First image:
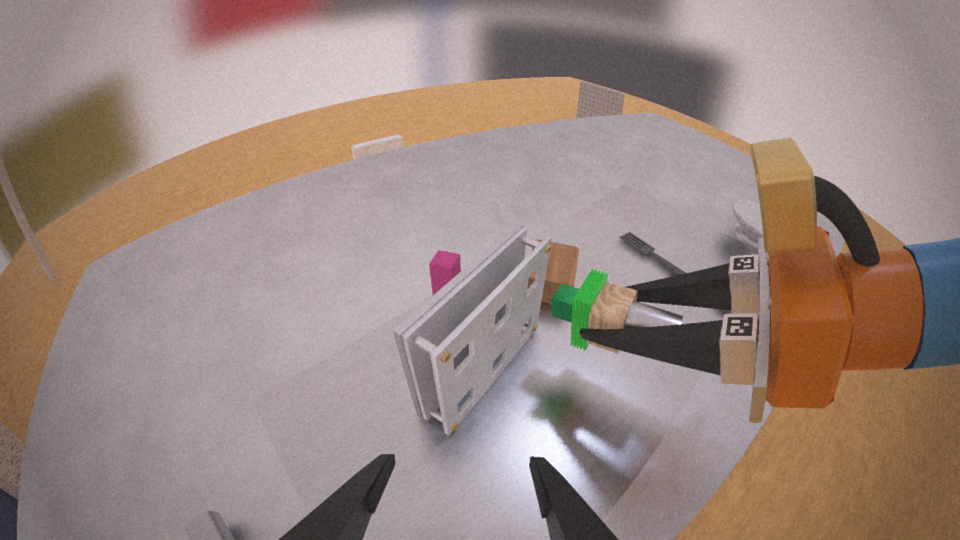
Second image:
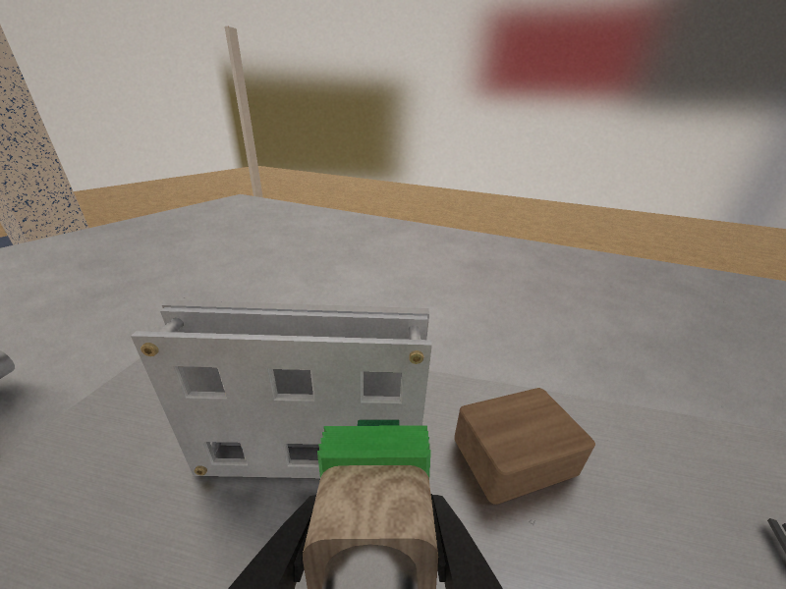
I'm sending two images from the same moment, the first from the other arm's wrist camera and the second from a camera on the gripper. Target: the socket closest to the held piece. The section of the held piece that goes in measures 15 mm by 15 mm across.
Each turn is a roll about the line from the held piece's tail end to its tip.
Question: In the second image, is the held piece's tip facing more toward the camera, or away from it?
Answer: Away
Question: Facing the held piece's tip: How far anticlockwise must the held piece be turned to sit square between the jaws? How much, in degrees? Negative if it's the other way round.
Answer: 0
